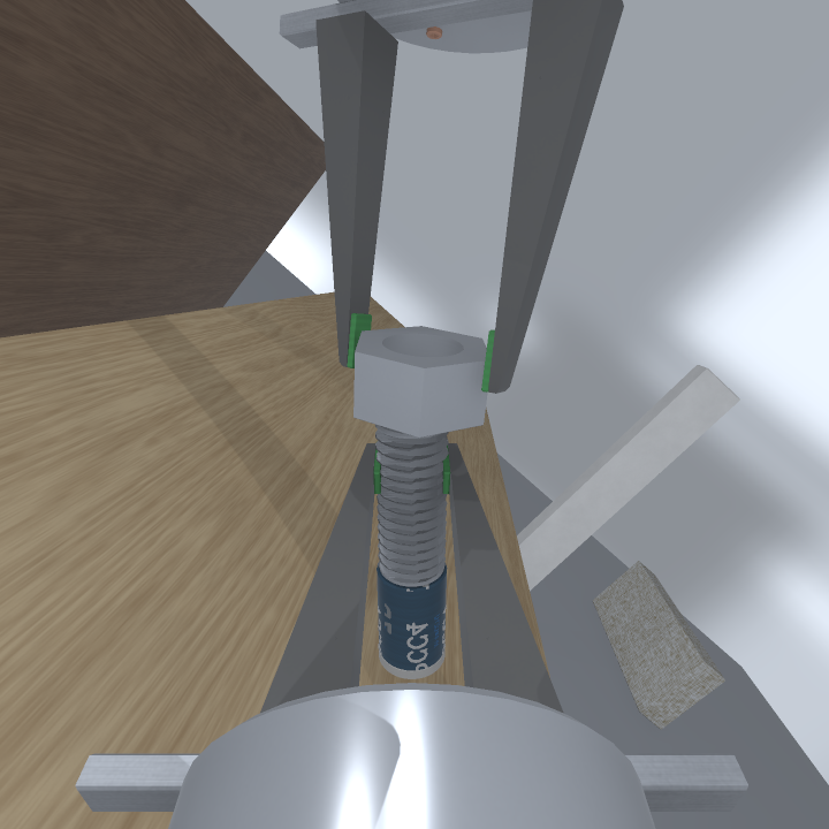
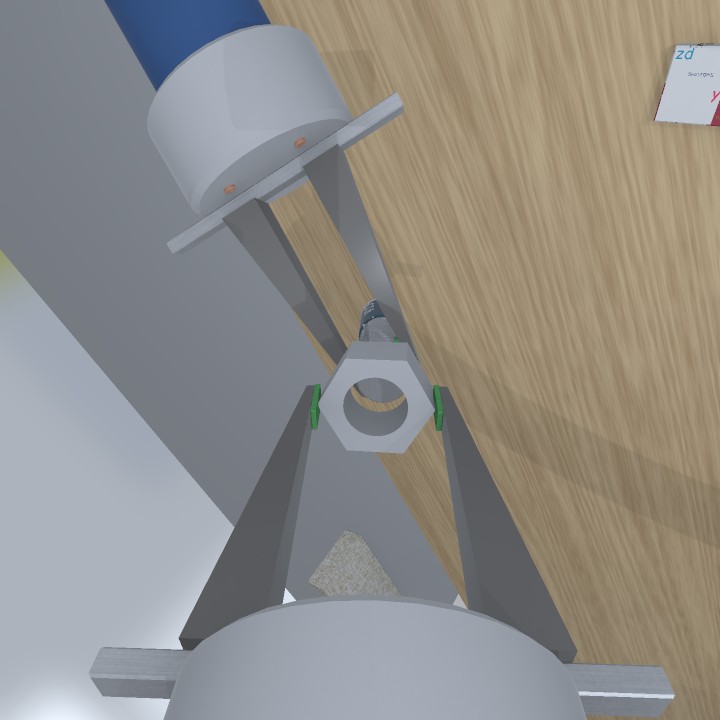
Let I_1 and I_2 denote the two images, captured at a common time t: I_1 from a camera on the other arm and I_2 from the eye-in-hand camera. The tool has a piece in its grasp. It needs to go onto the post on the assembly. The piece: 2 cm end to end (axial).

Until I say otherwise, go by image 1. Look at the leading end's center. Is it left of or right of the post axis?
Right
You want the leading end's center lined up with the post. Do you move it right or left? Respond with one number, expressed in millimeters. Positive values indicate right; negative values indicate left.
-2.0
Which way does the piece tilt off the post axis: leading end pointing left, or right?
Left
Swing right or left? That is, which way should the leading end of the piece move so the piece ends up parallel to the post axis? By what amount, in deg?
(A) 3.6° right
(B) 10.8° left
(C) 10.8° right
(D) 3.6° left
A
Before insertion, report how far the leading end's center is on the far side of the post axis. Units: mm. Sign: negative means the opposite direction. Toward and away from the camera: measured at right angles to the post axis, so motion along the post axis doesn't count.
0.2
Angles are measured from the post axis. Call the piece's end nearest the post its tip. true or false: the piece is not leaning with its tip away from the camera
false
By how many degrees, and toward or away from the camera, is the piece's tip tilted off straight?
1.8 degrees, away from the camera.
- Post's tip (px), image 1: (411, 420)
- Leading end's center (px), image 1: (418, 407)
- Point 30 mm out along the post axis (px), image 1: (411, 326)
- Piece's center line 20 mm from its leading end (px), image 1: (422, 345)
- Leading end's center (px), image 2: (379, 385)
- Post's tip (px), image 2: (383, 378)
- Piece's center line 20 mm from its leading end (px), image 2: (375, 407)
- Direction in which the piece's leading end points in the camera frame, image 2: [0.11, -0.36, 0.93]
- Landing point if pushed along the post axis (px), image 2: (379, 381)
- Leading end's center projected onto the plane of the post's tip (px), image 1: (418, 419)
